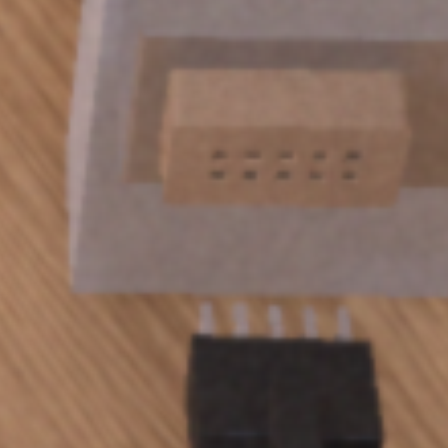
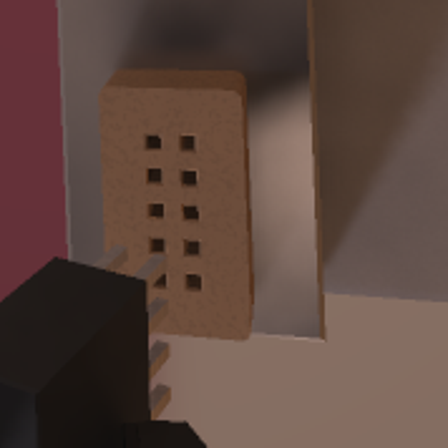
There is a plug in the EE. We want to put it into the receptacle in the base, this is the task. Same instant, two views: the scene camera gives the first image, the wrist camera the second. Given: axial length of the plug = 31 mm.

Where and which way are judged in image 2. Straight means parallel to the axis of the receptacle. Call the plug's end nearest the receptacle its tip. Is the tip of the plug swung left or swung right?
It's swung right.

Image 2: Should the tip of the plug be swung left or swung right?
It should be swung left.

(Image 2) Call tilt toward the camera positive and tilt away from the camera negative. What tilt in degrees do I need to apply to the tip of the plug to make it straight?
-6°

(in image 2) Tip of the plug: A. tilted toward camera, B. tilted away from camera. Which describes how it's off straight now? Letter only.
A

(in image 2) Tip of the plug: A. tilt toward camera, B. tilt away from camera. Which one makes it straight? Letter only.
B

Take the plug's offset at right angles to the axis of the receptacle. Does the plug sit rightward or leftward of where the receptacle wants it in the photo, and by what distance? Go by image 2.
Rightward, 1.1 mm

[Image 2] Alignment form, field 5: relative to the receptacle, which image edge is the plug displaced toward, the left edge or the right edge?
Right edge

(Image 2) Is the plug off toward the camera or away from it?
away
